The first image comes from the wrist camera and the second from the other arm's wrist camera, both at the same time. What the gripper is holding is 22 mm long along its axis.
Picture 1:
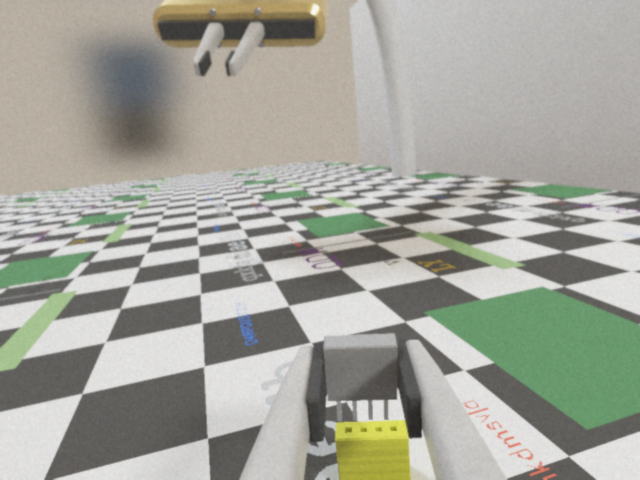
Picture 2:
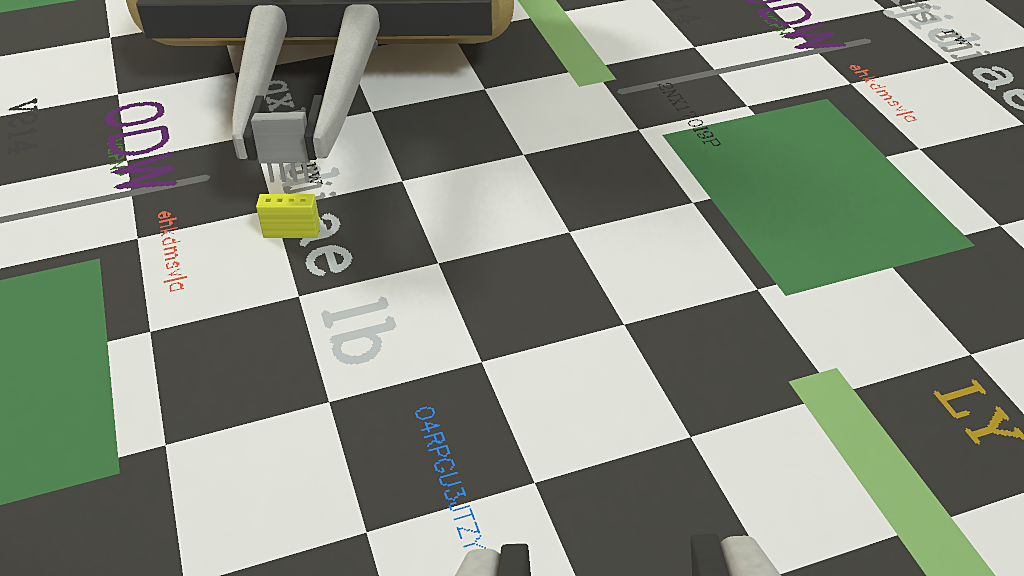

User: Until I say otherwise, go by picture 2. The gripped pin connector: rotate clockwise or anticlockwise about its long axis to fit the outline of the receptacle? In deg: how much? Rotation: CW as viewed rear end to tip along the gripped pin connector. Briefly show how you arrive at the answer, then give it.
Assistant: Across its tip, its midline runs from (270, 181) to (308, 180)
Matched to the receptacle, that would run from (270, 181) to (308, 180)
So it's rolled about 0°
Final answer: 0°
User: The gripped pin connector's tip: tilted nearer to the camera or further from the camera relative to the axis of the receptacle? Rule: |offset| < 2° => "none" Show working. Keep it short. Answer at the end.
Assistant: If it were straight, the gripped pin connector would be seen about 53° from end-on
It's seen about 62° from end-on
Its rear end leans 62 - 53 = 9° further from the camera, so its tip points nearer to the camera
Final answer: Nearer
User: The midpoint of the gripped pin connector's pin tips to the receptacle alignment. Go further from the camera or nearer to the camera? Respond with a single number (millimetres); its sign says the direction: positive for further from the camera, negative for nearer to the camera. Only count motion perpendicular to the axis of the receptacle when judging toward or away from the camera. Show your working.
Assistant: Picture 2: tip at (289, 181), receptacle at (285, 199)
Picture 1: tip at (362, 418), receptacle at (370, 428)
Let g be the gap along the axis, d the offset away from picture 2's camera, and s the offset to the right in picture 2
s ≈ 2.3 mm
In picture 2 it looks 5.2 mm out along the axis: 0.79 g + 0.62 d = 5.2
In picture 1 it looks 2.2 mm out along the axis: 0.79 g - 0.59 d - 0.18 s = 2.2
Solving: g = 4.9 mm, d = 2.1 mm
Final answer: -2.1
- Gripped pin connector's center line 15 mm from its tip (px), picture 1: (360, 365)
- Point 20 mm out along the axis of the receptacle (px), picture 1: (365, 352)
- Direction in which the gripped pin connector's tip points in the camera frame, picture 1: [0.07, 0.92, 0.39]
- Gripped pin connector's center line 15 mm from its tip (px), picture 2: (281, 136)
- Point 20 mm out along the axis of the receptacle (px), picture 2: (274, 145)
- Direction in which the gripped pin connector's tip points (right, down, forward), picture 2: [0.04, 0.82, 0.57]
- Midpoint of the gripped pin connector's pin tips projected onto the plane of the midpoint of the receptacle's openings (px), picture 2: (292, 194)
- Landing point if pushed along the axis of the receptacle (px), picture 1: (364, 437)
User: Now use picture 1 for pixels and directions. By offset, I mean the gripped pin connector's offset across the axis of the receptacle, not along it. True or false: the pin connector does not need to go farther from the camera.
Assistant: False
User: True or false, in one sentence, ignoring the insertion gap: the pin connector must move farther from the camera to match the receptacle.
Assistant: True, it must move farther from the camera.
